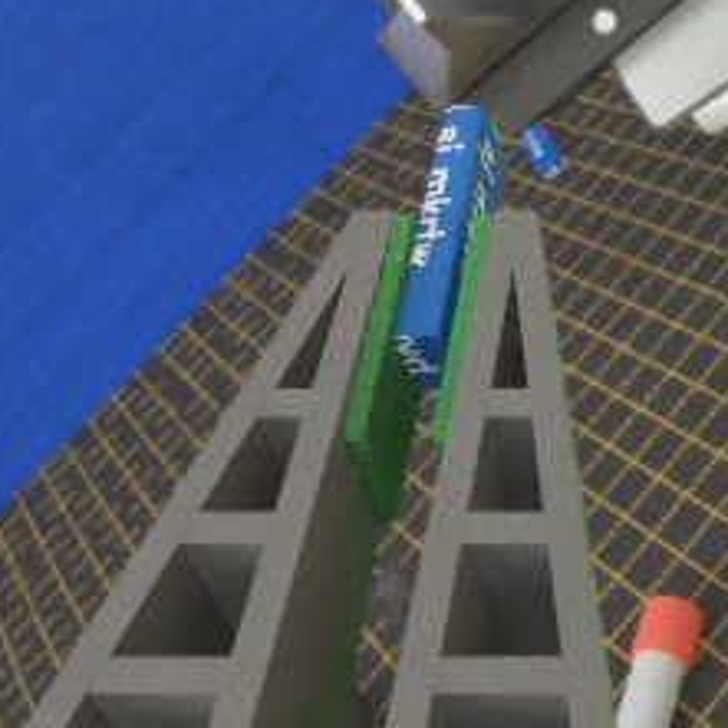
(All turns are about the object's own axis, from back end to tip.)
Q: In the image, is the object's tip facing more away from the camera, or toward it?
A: away
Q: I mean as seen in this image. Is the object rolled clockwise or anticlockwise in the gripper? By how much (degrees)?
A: 9° anticlockwise
